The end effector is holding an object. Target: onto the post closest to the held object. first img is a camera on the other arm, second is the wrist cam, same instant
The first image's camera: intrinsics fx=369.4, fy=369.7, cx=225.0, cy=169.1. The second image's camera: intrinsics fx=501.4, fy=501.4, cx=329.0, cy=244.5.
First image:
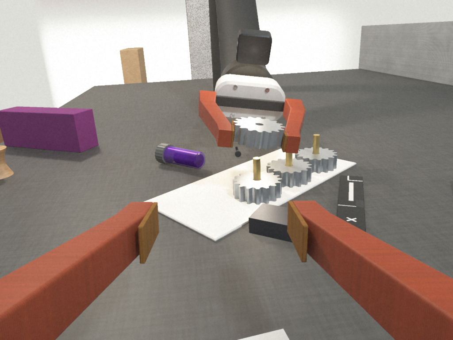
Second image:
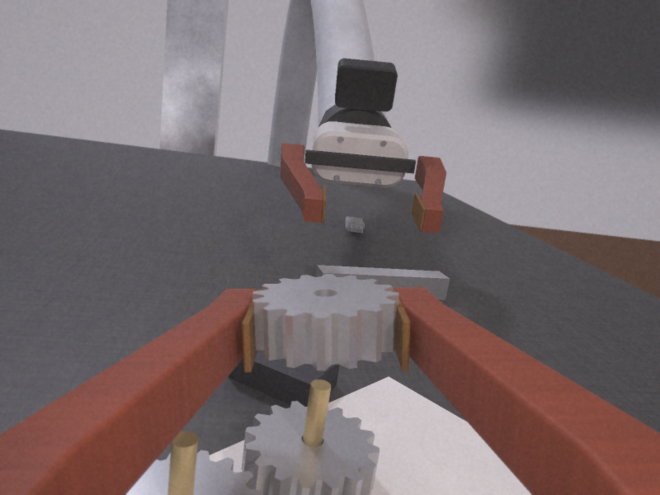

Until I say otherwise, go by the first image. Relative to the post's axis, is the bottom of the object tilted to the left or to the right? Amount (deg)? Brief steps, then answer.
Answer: Bottom at (257,140)
10 mm back along its center line: (258,128)
If it were straight, that would be at (256,128)
The difference has a component of 1.8 px to the right
At about 1.26 px/mm, that's 1.8 / 1.26 = 1.4 mm
Its upper end leans asin(1.4 / 10) = 8° that way, so its bottom points to the left
Final answer: Left, 8°
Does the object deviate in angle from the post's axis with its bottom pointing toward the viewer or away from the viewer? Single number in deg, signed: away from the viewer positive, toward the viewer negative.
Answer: 3
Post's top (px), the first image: (256,158)
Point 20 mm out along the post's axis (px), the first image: (256,134)
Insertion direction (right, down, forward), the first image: [0.05, 0.94, 0.35]
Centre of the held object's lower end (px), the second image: (325,338)
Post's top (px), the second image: (320,384)
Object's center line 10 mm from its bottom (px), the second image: (325,305)
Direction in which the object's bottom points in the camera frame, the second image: [0.01, 0.98, 0.20]
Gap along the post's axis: 14.9 mm
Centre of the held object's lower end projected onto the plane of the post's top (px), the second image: (318,384)
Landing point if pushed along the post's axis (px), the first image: (257,158)
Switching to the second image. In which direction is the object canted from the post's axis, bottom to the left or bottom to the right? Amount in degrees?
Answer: Right, 8°
